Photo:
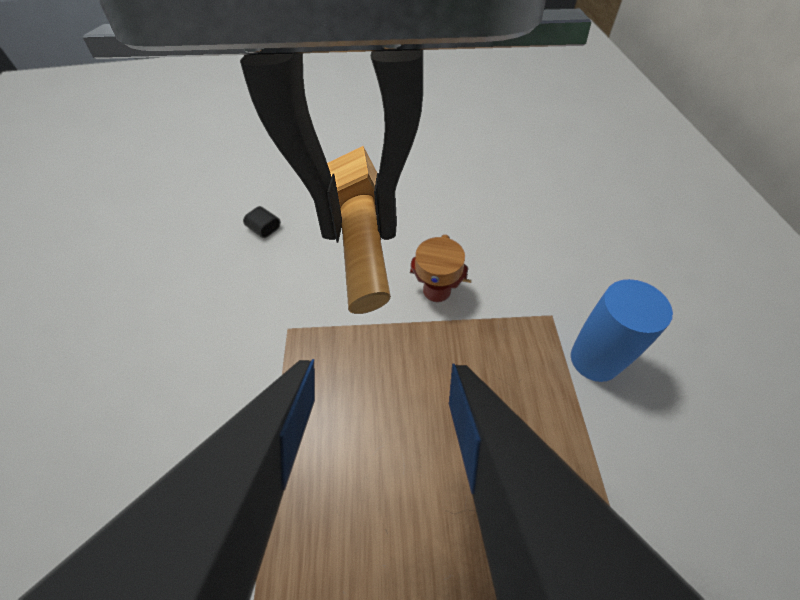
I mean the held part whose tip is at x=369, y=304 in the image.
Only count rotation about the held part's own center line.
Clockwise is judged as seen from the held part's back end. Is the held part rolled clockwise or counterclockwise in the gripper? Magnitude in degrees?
Clockwise, 20.6°

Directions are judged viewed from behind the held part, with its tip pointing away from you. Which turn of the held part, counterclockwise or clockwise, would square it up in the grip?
Counterclockwise

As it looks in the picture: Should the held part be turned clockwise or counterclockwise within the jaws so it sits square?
Clockwise
